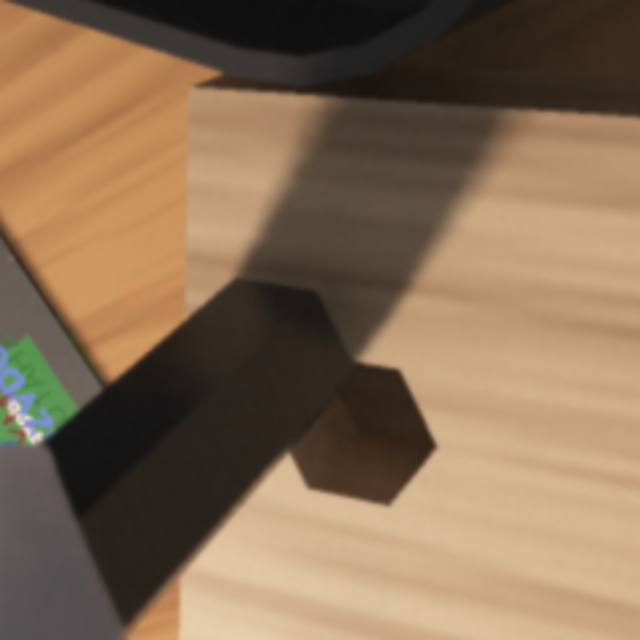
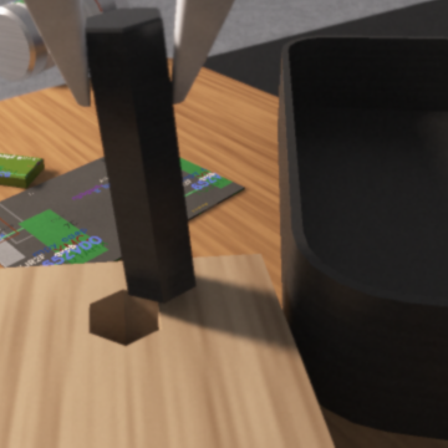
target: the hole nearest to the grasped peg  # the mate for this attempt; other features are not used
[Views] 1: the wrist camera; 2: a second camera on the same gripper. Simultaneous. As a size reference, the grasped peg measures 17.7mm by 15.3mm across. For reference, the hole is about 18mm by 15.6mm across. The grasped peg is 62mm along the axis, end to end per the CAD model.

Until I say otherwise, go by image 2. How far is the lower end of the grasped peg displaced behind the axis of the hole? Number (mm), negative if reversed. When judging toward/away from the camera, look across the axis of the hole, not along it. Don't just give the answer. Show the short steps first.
Image 2: leading end at (161, 280), hole at (124, 316)
Image 1: leading end at (276, 349), hole at (352, 431)
Let g be the gap along the axis, d the offset away from image 2's camera, and s the offset to the right in image 2
s ≈ 8.6 mm
In image 2 it looks 7.2 mm out along the axis: 0.75 g + 0.66 d - 0.03 s = 7.2
In image 1 it looks -11.2 mm across the axis (right is positive): -0.85 d - 0.53 s = -11.2
Solving: g = 3.1 mm, d = 7.8 mm
So: 7.8
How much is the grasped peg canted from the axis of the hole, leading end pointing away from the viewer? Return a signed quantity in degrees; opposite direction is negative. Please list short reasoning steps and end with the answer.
If it were straight, the grasped peg would be seen about 51° from end-on
It's seen about 53° from end-on
Its rear end leans 53 - 51 = 2° away from the viewer, so its leading end points toward the viewer
So: -2
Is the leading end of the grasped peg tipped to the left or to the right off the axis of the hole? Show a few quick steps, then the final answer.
Leading end at (161, 280)
50 mm back along its center line: (130, 76)
If it were straight, that would be at (155, 76)
The difference has a component of 24.9 px to the left
At about 5.03 px/mm, that's 24.9 / 5.03 = 5.0 mm
Its rear end leans asin(5.0 / 50) = 6° that way, so its leading end points to the right
So: Right
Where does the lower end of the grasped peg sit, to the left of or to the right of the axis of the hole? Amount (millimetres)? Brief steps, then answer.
Leading end at (161, 280), hole at (124, 316)
Gap along the axis ≈ 3.0 mm
Pushed straight in, it lands at (161, 290)
Its miss has a component of 38.0 px to the right
Scale that way ≈ 4.44 px/mm
Offset = 38.0 / 4.44 = 8.6 mm
So: 8.6 mm right
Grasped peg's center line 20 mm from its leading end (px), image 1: (190, 435)
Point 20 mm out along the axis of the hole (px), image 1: (282, 507)
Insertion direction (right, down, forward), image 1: [0.53, -0.33, 0.78]
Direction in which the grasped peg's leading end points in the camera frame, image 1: [0.55, -0.41, 0.72]
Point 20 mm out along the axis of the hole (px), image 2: (120, 240)
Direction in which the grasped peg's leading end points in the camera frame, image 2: [0.15, 0.92, 0.37]
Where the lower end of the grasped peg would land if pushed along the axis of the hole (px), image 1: (286, 340)
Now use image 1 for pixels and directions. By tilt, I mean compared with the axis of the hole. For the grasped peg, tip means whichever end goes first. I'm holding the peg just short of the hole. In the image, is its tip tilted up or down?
Up
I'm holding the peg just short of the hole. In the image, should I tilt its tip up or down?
Down
